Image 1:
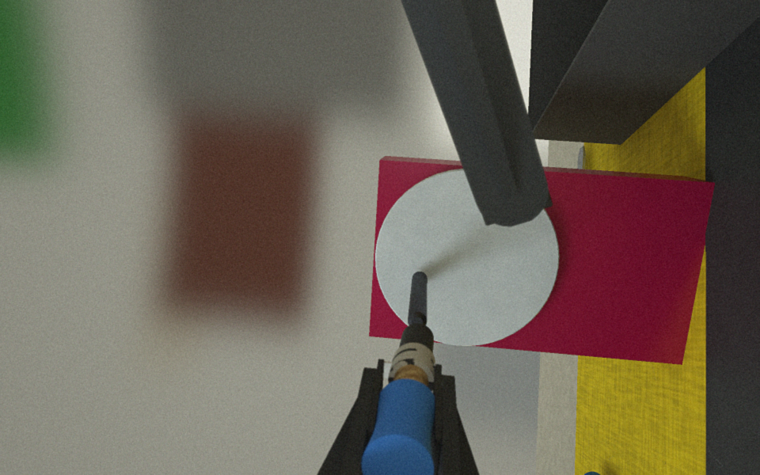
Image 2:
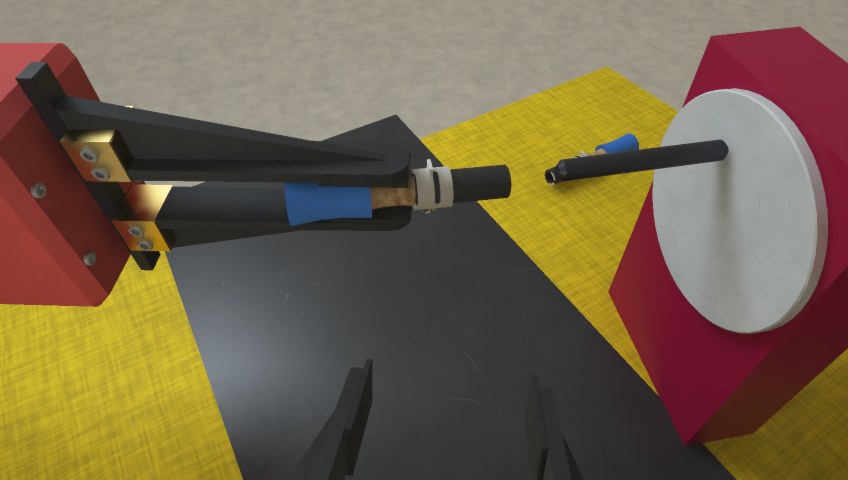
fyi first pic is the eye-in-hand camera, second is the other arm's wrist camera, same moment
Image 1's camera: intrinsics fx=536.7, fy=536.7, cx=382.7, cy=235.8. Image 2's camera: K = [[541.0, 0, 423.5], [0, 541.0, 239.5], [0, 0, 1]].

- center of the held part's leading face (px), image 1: (417,338)
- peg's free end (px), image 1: (417,322)
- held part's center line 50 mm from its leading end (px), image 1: (407,405)
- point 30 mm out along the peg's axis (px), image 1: (415,352)
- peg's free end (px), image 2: (557,171)
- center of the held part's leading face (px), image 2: (506,181)
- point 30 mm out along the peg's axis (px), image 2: (479,181)
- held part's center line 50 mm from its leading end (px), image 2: (371,193)
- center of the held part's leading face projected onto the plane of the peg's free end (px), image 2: (558,174)
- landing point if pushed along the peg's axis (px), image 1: (418,319)
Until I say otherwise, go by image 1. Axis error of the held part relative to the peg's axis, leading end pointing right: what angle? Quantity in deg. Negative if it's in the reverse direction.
2
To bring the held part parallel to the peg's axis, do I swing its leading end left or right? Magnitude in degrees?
left, 2°
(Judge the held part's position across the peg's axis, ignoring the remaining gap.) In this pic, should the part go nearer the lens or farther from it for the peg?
Farther
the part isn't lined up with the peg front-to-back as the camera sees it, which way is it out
forward, toward the camera
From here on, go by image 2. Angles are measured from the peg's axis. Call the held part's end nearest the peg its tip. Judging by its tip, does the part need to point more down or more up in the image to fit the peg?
up
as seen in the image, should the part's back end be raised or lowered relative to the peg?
it should be lowered.
